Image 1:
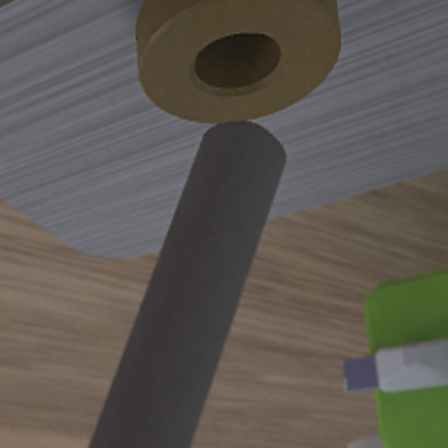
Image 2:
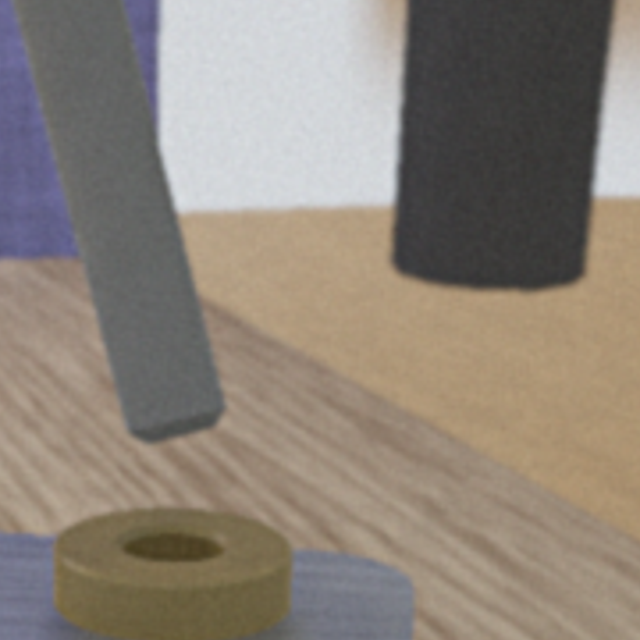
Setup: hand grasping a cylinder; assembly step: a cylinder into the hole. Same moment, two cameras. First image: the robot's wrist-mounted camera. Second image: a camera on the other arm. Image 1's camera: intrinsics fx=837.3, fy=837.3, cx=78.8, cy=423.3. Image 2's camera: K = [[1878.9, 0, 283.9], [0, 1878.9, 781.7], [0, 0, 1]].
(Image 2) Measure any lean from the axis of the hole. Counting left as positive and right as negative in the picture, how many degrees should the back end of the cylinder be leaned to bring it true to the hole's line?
-15°
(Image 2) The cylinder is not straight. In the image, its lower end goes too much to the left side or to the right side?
right
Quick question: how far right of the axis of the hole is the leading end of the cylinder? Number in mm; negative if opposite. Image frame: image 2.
+0.7
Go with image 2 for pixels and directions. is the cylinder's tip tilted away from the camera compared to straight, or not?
no
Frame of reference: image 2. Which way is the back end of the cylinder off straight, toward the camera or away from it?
Away from the camera, by 16°.
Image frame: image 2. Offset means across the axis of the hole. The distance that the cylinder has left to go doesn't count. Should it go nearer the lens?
Yes
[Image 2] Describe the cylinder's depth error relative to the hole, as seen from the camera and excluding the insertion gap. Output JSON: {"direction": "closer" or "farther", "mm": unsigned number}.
{"direction": "farther", "mm": 0.7}
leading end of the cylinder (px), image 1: [247, 140]
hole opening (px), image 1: [237, 66]
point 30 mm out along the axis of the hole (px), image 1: [257, 282]
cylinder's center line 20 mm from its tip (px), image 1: [198, 278]
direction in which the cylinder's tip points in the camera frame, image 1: [0.34, -0.90, 0.27]
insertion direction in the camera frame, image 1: [-0.03, -0.97, 0.24]
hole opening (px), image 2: [173, 543]
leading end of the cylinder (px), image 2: [181, 436]
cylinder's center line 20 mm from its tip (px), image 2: [131, 244]
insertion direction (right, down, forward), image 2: [-0.03, 0.90, 0.44]
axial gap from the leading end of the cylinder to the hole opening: 11.4 mm
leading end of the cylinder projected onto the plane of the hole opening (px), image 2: [180, 540]
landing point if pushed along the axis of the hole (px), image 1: [240, 61]
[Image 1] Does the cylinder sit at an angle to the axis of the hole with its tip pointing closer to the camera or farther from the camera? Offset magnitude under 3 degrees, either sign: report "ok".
farther
